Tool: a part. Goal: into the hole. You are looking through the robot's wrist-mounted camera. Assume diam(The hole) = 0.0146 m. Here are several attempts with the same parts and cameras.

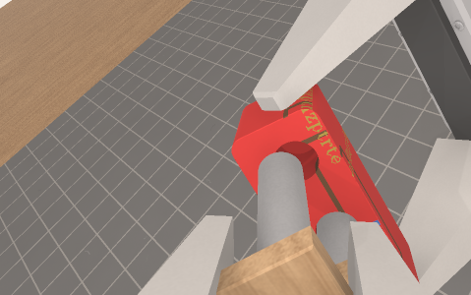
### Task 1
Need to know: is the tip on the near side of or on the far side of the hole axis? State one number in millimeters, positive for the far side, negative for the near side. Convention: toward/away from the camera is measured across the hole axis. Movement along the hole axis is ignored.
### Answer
1
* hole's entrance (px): (296, 161)
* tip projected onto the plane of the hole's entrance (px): (281, 163)

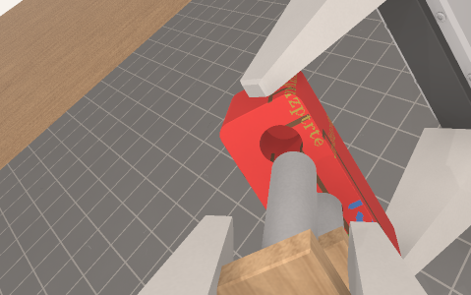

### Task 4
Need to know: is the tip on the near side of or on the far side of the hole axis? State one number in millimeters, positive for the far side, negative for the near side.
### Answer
1
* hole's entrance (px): (281, 144)
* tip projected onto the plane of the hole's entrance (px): (295, 149)

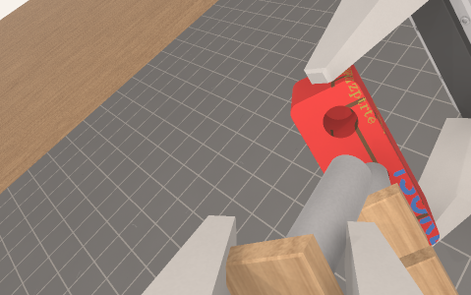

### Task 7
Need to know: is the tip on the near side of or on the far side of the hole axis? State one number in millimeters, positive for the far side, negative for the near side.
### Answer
-8
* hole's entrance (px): (340, 122)
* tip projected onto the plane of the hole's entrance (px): (340, 103)

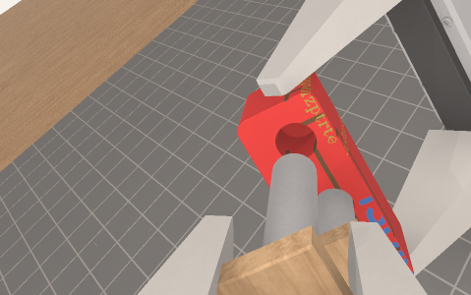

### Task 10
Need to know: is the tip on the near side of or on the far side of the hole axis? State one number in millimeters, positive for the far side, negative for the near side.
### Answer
0
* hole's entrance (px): (296, 141)
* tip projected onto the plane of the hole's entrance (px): (296, 141)

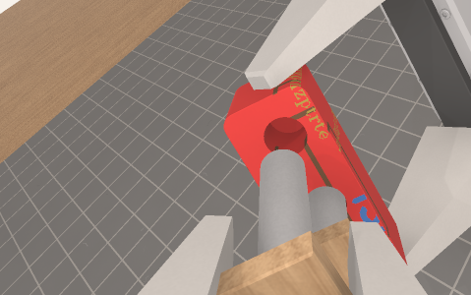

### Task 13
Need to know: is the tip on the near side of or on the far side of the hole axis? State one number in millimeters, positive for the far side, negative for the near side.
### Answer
4
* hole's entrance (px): (285, 137)
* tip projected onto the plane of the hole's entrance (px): (284, 148)

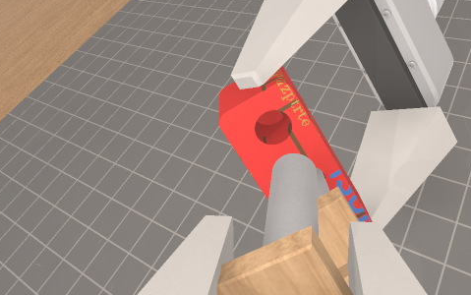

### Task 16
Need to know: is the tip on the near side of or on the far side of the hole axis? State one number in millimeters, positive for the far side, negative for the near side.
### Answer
-3
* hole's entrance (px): (273, 127)
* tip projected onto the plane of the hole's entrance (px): (278, 119)

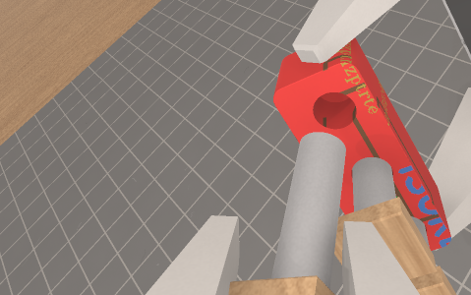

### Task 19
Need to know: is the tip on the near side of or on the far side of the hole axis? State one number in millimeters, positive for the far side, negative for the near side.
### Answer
0
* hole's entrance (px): (334, 110)
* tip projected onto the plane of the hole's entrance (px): (324, 111)
